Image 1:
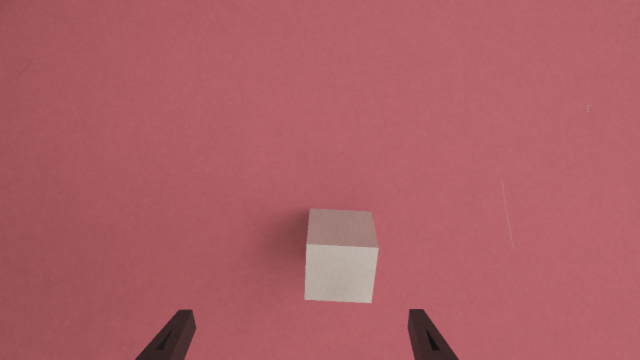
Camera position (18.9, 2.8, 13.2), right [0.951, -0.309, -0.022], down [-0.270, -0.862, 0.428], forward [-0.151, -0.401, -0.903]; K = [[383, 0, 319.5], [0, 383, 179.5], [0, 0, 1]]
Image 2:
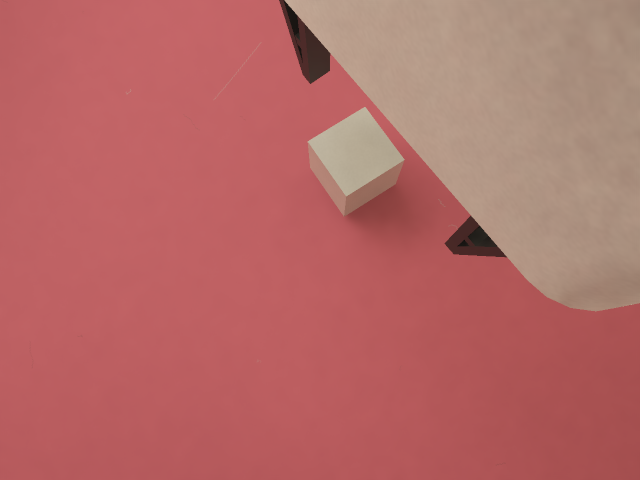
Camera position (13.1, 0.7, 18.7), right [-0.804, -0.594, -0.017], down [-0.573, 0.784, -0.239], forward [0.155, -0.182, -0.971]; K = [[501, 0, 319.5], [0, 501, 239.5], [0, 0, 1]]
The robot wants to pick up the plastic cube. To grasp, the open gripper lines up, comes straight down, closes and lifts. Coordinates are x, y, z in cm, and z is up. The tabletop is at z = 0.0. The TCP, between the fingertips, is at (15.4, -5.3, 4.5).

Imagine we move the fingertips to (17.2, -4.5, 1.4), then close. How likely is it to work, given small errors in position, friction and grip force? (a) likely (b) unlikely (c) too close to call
c

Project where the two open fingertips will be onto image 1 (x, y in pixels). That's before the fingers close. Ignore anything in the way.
(254, 227) and (434, 226)

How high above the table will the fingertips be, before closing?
1.4 cm
